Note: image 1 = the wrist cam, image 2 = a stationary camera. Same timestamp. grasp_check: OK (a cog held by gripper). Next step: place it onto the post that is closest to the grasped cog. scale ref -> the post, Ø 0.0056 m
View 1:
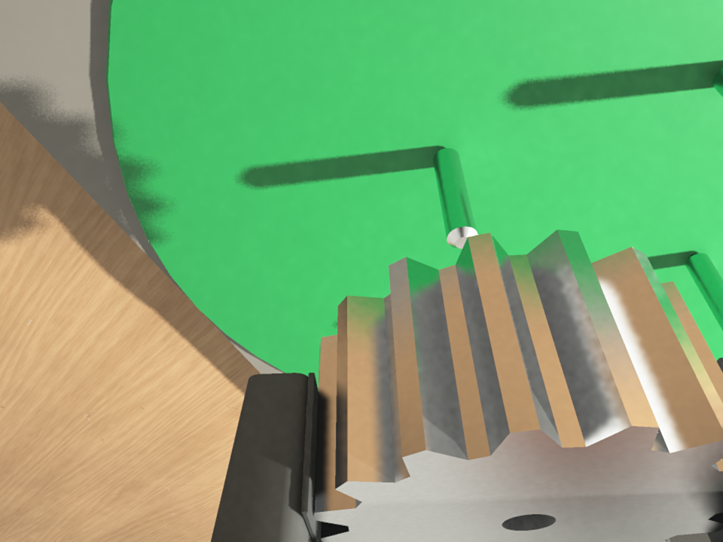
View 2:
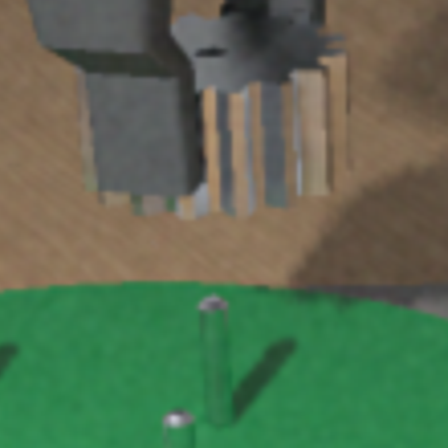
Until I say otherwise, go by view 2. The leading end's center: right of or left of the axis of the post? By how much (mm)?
Right, 2 mm
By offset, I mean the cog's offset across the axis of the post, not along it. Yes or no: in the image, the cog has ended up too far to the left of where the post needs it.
No
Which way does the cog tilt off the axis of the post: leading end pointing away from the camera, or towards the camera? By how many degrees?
0°
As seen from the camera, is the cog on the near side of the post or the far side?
near
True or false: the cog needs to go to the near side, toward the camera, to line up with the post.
False
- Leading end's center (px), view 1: x=492, y=354
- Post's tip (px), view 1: x=463, y=242
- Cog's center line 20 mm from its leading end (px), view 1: x=522, y=493
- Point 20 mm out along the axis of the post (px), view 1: x=481, y=333
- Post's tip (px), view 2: x=212, y=299
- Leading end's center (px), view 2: x=217, y=173
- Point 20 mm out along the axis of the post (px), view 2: x=207, y=200
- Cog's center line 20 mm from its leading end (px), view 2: x=211, y=70
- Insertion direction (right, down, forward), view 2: [0.09, 0.88, 0.46]
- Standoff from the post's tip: 26 mm
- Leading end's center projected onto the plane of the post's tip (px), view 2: x=224, y=300
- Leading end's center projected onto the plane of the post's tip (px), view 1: x=466, y=232
